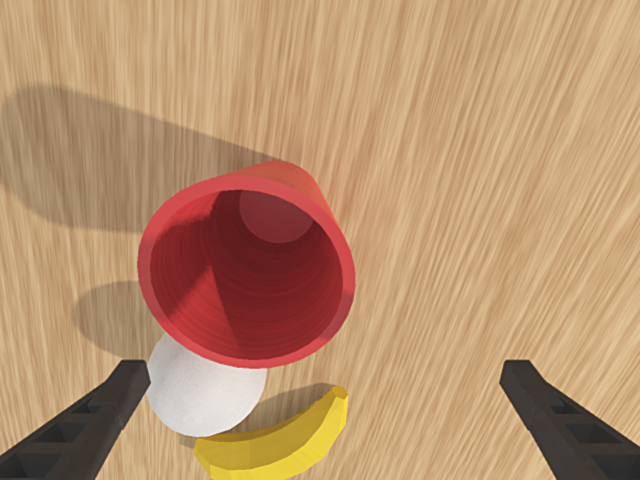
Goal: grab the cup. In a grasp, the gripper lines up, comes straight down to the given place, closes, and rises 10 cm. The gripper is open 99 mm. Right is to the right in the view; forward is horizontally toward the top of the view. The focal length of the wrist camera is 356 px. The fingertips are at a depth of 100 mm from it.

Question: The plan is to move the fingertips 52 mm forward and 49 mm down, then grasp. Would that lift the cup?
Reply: No

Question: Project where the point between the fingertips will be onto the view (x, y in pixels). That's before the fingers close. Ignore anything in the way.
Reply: (325, 157)

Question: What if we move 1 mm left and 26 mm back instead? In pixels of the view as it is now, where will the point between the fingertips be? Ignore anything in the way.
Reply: (319, 436)

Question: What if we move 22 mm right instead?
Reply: (402, 371)

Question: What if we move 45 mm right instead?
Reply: (484, 372)
